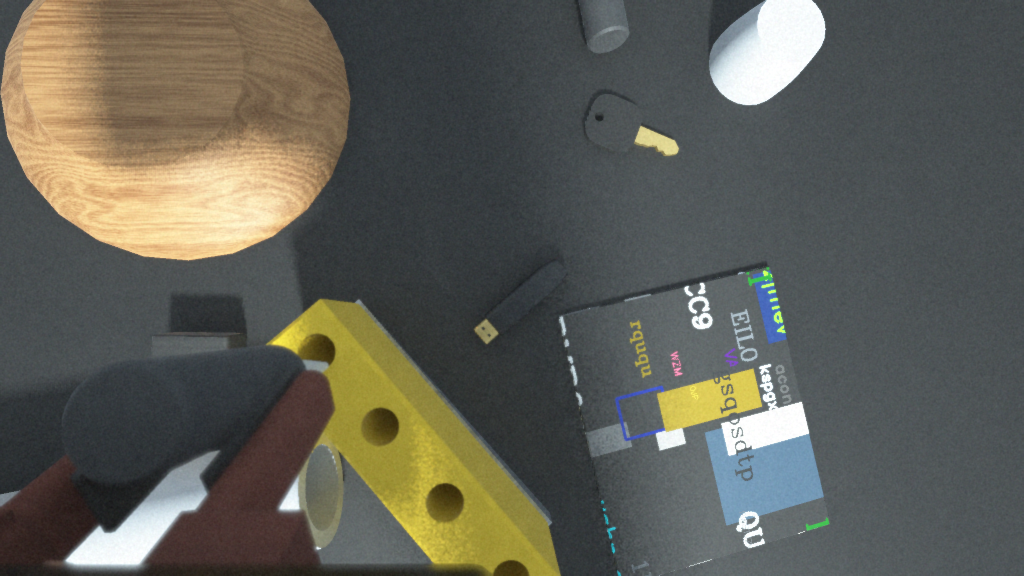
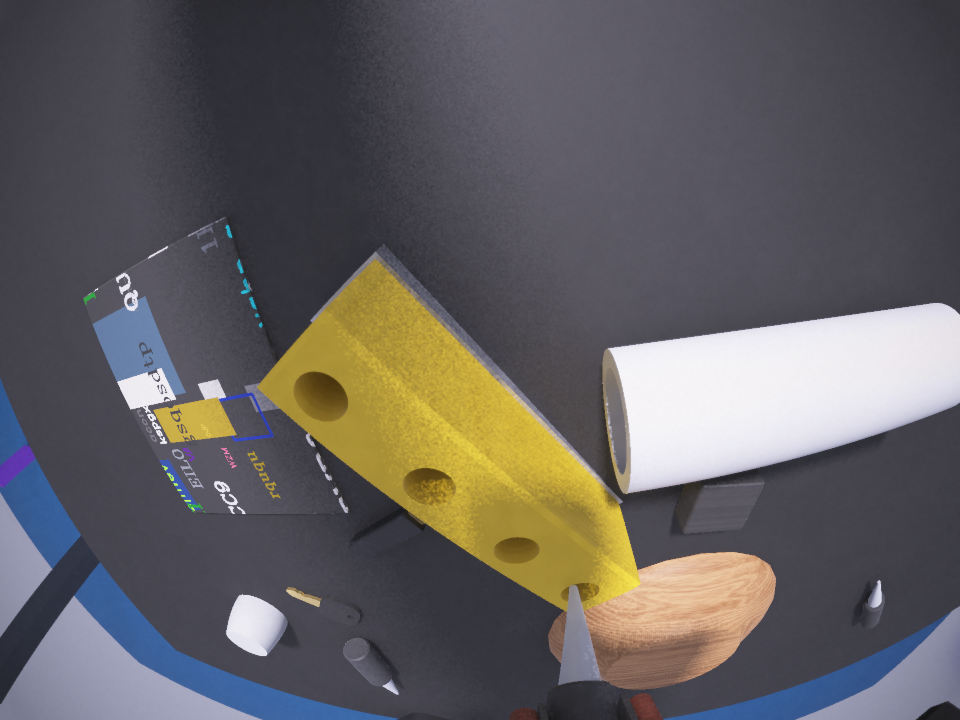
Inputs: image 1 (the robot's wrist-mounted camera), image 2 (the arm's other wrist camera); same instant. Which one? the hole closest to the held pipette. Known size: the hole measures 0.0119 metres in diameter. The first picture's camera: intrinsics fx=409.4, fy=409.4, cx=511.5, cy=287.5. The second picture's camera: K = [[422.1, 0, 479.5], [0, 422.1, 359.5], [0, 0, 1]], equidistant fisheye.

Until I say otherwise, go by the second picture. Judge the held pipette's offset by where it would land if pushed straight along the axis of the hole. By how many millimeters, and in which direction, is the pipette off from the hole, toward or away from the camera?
4.7 mm toward the camera
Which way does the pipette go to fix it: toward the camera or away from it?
Away from the camera, 4.7 mm.
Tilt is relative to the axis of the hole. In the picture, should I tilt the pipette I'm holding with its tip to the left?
Yes
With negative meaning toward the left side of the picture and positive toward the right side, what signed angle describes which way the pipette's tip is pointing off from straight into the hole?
+2°
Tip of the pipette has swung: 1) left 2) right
2
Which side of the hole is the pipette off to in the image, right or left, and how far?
Left, 1.8 mm
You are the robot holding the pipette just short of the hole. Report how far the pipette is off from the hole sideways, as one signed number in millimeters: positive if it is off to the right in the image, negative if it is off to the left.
-1.8 mm
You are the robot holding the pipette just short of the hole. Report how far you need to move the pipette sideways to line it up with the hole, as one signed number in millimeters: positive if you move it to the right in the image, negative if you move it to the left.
+1.8 mm
